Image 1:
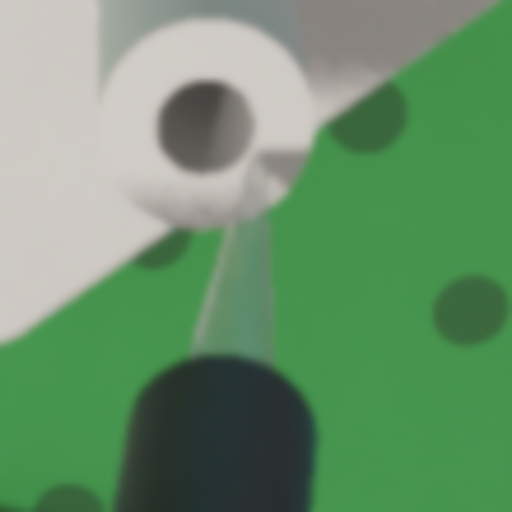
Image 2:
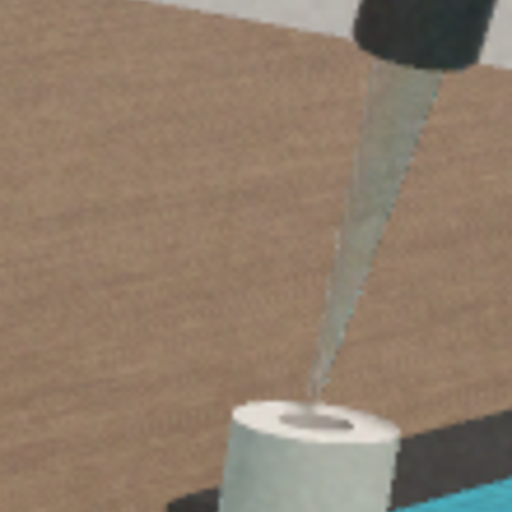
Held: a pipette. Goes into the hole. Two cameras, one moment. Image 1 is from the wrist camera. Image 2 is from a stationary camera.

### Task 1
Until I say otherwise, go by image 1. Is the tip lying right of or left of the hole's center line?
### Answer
Right

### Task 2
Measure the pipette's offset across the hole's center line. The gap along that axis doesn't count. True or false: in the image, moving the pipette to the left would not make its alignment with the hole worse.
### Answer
True

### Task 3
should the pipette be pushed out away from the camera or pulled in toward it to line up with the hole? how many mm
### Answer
pulled in toward the camera, 2.9 mm

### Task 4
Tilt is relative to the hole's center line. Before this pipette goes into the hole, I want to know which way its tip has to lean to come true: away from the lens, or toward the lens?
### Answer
Away from the lens

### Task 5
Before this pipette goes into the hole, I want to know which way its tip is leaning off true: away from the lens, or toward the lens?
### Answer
Toward the lens

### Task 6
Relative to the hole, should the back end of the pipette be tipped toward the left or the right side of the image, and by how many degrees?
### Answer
Toward the right side, 7 degrees

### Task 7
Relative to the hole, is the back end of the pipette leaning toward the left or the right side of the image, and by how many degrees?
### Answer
Toward the left side, 7 degrees
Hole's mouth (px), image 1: (205, 127)
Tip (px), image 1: (257, 165)
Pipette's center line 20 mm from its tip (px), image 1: (239, 298)
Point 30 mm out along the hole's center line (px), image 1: (220, 307)
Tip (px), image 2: (312, 397)
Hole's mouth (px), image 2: (316, 422)
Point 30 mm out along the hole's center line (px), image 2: (361, 137)
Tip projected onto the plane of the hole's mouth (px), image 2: (310, 411)
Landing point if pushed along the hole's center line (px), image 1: (256, 157)
